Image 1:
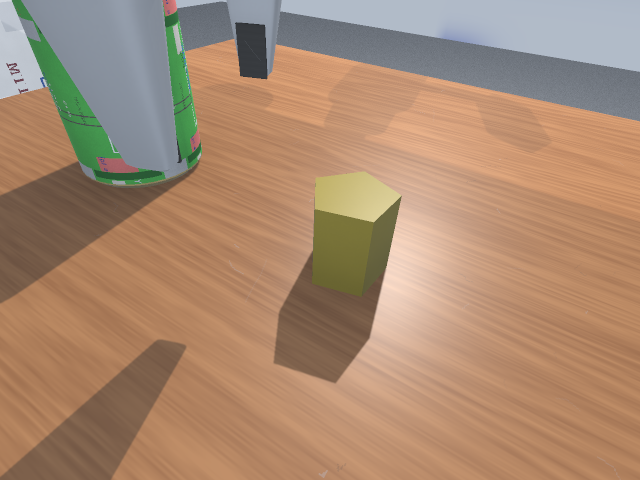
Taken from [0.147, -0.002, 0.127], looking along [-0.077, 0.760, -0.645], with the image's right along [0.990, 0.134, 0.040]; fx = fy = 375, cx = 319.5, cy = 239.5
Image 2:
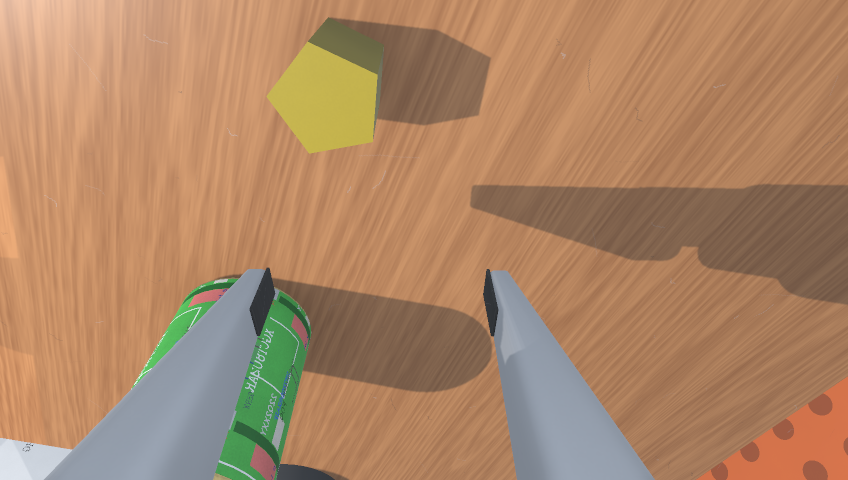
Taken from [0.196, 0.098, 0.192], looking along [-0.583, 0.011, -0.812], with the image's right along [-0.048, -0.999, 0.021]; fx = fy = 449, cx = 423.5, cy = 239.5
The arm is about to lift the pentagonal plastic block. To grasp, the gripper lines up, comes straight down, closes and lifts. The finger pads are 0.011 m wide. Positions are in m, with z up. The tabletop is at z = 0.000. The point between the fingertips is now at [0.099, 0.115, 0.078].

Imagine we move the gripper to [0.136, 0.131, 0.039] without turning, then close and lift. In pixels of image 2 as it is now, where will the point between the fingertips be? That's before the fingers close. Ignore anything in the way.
[329, 131]

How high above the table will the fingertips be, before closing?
0.039 m

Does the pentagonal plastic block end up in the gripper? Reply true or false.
true

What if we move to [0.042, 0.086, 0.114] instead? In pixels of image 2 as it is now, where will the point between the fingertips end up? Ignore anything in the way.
[475, 471]

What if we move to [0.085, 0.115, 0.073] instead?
[384, 301]

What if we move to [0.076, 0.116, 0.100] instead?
[378, 378]

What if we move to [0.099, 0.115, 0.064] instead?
[380, 255]

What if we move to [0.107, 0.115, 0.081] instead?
[376, 267]

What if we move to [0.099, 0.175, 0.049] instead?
[229, 238]

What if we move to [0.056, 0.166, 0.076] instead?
[262, 365]
